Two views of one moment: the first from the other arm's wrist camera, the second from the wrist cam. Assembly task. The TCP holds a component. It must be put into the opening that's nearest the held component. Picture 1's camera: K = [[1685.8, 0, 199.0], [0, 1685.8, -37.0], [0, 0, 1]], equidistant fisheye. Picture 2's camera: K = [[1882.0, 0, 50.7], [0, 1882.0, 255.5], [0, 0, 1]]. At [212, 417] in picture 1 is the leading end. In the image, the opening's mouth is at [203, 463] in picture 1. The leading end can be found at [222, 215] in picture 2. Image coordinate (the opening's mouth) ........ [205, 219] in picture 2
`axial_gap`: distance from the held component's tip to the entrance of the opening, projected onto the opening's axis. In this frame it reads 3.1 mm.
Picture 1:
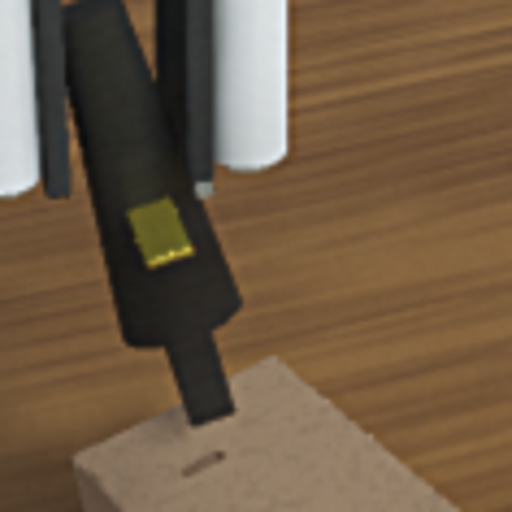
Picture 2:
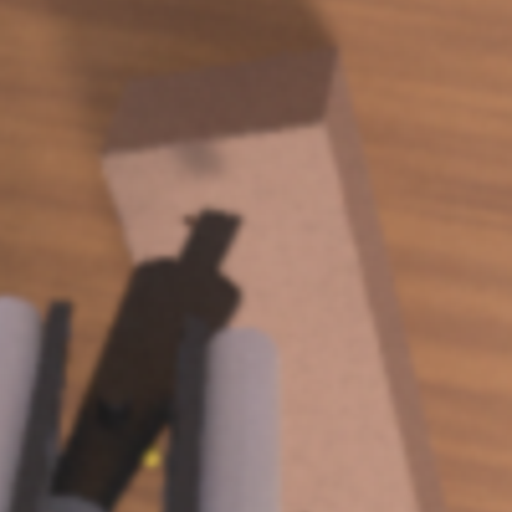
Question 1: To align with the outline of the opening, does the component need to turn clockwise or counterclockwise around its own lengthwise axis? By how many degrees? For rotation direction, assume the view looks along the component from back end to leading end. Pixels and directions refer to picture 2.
Hard to tell from this view: probably between 7 deg clockwise and 24 deg counterclockwise. I'd look again from closer, or from another side.
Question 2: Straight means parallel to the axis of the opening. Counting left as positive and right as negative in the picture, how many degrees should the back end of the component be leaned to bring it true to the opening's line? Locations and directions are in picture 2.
-6°
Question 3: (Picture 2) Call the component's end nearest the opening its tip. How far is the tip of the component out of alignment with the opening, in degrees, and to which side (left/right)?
6 degrees, right
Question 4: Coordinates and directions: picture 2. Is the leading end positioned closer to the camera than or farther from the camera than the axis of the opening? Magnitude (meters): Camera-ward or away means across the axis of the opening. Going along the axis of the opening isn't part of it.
closer, 0.0030 m
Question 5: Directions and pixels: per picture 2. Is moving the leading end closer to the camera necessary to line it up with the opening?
no
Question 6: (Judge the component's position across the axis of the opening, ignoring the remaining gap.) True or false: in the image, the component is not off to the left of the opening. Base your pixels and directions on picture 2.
True
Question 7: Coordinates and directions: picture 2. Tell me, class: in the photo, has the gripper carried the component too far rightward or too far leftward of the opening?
It has carried it too far rightward.
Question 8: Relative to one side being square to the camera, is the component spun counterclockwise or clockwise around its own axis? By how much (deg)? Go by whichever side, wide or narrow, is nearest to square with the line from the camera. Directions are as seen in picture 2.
Hard to tell from this view: somewhere between 0 deg and 32 deg counterclockwise. I'd look again from closer, or from another side.
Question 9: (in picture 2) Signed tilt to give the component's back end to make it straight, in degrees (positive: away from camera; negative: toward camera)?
-3°
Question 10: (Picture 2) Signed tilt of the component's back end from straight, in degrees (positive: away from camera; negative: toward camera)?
+3°
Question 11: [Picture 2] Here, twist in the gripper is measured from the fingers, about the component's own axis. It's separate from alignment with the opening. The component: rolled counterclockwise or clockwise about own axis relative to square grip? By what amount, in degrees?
Hard to tell from this view: somewhere between 8 deg clockwise and 23 deg counterclockwise. A closer look or another angle would help.
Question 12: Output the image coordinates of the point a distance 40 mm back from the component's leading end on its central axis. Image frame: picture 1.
[109, 83]
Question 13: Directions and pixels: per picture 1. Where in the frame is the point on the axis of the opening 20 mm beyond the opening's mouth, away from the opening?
[177, 302]
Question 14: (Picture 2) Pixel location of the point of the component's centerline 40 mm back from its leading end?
[102, 457]
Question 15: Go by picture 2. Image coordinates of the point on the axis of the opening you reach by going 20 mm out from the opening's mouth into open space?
[174, 326]
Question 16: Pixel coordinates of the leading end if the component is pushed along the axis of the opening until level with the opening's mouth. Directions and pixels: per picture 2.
[226, 200]
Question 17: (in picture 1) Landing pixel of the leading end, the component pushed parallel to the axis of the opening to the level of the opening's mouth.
[216, 440]
